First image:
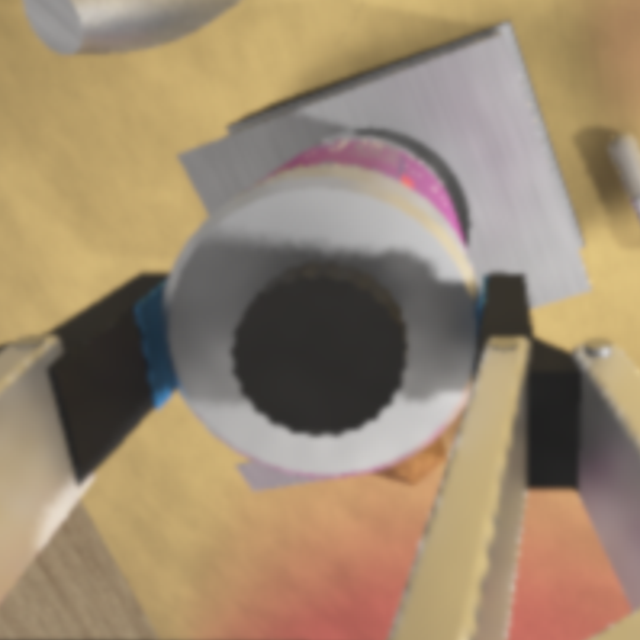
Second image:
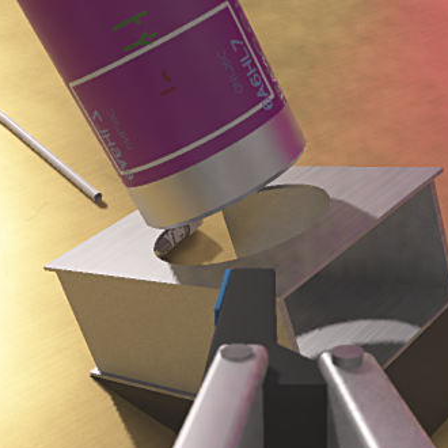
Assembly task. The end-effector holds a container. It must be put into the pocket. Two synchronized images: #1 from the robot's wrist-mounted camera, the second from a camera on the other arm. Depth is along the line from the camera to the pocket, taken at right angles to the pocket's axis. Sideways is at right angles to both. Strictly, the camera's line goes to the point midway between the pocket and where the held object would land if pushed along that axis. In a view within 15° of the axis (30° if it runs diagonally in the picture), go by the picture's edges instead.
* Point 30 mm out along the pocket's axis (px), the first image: [360, 250]
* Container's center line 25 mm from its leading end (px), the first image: [357, 246]
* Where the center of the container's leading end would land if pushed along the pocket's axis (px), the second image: [240, 224]
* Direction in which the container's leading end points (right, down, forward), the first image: [-0.13, -0.29, 0.95]
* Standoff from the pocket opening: 15.5 mm
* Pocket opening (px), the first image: [377, 222]
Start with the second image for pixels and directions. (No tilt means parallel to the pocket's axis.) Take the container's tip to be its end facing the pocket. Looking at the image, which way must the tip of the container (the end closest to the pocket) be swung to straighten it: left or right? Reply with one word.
left
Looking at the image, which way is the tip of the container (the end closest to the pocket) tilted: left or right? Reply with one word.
right
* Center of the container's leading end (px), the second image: [228, 185]
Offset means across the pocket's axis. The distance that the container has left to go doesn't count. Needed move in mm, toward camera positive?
-2.7 mm
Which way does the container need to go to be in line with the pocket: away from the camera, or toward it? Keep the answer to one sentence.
It needs to go away from the camera.
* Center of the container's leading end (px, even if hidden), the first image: [362, 231]
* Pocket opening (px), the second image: [241, 221]
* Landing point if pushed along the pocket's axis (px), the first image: [370, 218]
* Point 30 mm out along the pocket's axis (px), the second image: [216, 144]
